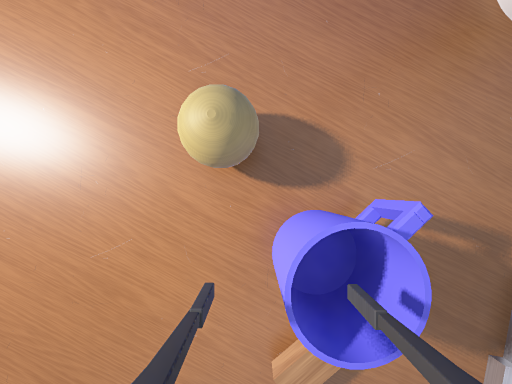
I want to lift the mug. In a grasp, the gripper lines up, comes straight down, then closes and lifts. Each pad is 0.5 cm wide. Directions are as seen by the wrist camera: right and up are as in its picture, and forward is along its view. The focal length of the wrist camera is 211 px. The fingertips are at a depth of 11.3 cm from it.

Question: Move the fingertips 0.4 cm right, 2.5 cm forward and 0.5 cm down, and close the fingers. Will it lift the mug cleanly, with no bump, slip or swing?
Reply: Yes

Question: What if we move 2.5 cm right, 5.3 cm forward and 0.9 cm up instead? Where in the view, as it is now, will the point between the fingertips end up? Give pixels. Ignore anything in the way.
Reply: (304, 248)

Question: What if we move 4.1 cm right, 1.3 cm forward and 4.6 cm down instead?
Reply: (347, 358)
